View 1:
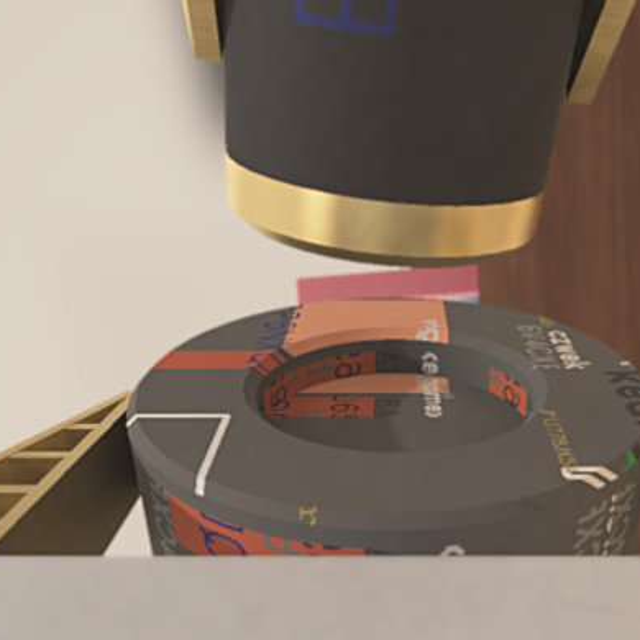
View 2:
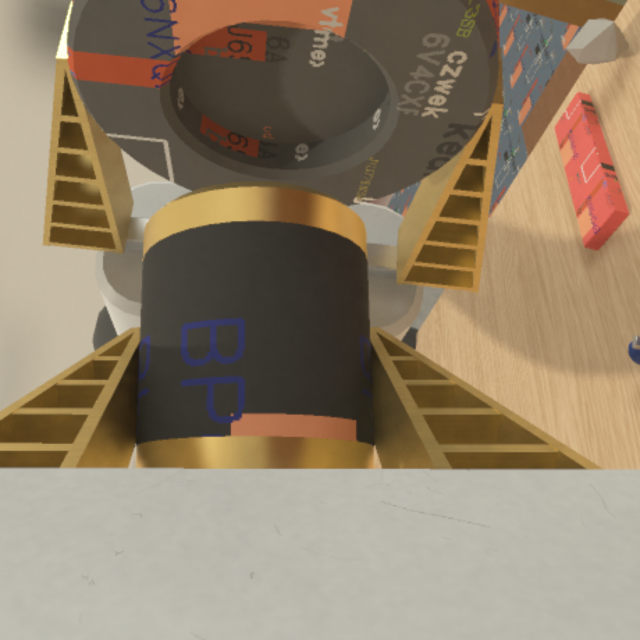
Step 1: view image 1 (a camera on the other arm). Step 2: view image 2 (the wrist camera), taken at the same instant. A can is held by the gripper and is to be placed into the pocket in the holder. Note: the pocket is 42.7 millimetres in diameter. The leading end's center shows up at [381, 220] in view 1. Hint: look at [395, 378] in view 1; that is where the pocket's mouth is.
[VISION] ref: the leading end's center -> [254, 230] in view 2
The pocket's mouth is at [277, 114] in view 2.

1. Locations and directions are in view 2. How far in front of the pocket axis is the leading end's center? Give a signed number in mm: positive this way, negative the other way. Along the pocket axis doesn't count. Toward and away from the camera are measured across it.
-1.8
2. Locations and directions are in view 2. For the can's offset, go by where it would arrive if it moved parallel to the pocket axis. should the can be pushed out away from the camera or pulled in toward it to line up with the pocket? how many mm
pulled in toward the camera, 1.8 mm
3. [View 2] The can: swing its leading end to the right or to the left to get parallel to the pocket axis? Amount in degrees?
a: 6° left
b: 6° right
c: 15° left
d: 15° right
b
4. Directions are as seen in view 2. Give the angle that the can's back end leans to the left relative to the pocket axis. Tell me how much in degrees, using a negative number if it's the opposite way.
-6
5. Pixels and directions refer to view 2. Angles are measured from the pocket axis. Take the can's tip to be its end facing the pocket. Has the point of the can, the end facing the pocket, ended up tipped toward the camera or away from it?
Toward the camera
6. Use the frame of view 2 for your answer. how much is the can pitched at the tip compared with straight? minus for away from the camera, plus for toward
+3°
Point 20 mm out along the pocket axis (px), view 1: [395, 248]
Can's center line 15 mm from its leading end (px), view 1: [393, 100]
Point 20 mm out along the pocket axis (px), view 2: [267, 206]
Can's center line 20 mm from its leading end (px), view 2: [254, 333]
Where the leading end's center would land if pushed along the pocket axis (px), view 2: [267, 119]
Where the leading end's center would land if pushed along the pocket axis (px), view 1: [382, 383]
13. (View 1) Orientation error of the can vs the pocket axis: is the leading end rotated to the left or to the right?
Left
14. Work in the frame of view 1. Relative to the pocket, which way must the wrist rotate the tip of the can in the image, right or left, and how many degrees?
Right, 6 degrees
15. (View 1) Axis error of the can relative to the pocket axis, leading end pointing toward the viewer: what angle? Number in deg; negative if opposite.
-3
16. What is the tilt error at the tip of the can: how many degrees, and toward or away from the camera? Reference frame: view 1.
3° away from the camera
